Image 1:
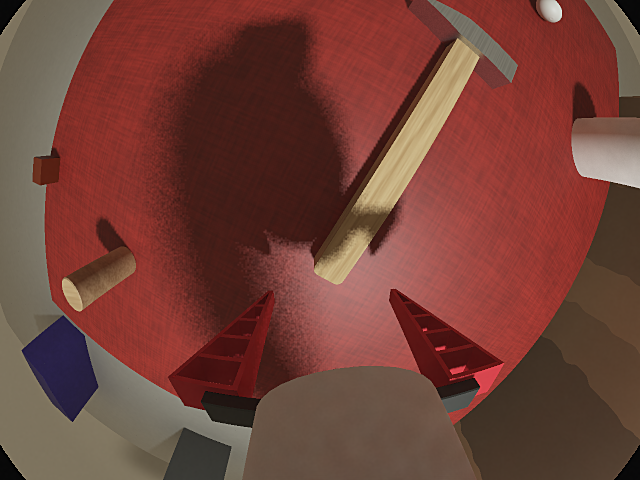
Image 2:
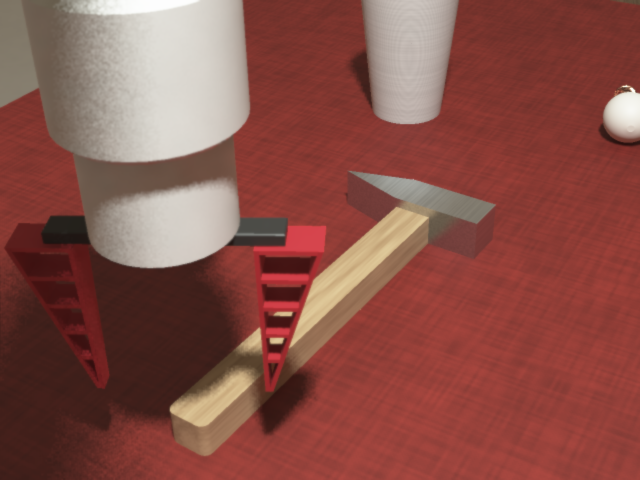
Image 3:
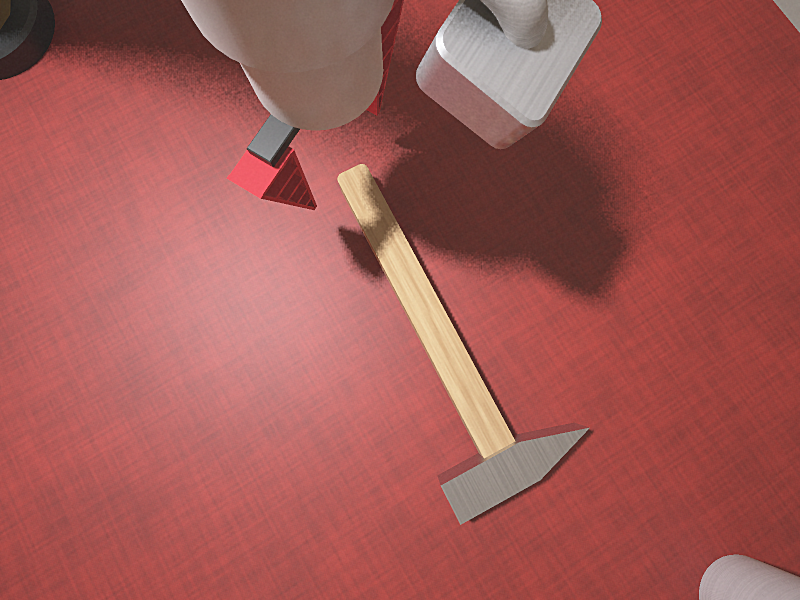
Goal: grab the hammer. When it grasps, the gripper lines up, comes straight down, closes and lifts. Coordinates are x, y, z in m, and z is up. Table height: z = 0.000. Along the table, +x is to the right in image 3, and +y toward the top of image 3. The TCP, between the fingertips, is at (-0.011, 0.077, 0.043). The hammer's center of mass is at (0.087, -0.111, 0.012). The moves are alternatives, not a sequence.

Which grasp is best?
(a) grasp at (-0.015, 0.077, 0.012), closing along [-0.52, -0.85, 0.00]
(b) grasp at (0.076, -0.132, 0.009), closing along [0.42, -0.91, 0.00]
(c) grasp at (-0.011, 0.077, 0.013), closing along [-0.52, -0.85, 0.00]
(b)

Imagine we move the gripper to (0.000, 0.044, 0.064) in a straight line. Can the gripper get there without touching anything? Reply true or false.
true
